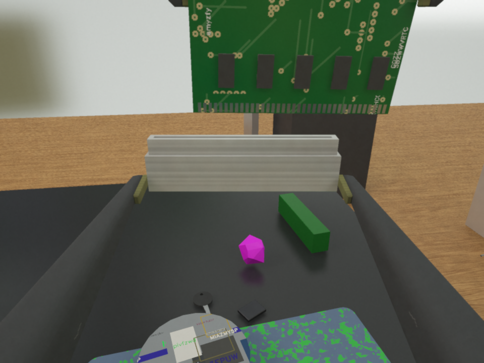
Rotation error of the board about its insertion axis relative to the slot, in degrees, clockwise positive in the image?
-4
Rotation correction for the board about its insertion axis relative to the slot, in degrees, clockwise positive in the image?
+4
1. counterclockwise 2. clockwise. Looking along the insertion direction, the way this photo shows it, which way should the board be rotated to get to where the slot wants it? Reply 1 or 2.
2
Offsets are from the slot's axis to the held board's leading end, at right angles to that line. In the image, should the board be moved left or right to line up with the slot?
Left
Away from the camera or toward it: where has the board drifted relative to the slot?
Toward it
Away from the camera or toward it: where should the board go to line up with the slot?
Away from it
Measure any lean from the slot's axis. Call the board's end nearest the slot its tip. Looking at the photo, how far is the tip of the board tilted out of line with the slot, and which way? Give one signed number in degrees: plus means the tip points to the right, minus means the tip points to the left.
-2°
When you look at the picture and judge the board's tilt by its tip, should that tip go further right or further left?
The tip should go further right.
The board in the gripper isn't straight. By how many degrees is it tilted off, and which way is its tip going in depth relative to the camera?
6°, tip away from the camera
